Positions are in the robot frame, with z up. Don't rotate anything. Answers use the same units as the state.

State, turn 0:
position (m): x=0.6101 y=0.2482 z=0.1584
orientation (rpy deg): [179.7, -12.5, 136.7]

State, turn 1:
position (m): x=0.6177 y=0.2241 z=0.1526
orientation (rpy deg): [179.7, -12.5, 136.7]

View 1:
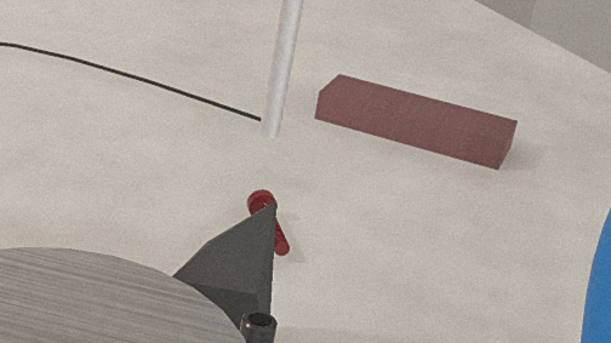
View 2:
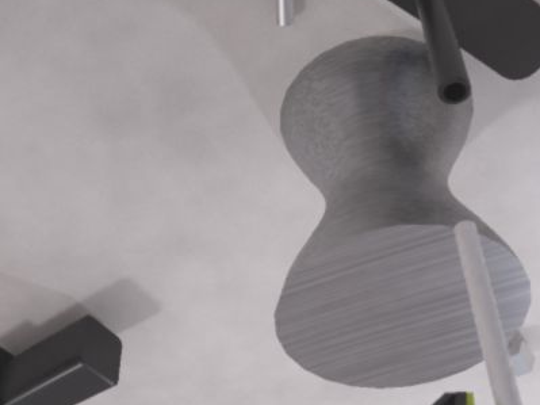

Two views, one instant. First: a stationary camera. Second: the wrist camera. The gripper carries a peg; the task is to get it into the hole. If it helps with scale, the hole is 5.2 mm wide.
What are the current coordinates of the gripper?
x=0.6177 y=0.2241 z=0.1526
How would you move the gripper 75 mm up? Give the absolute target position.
x=0.6177 y=0.2241 z=0.2276
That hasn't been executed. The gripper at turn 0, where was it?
x=0.6101 y=0.2482 z=0.1584
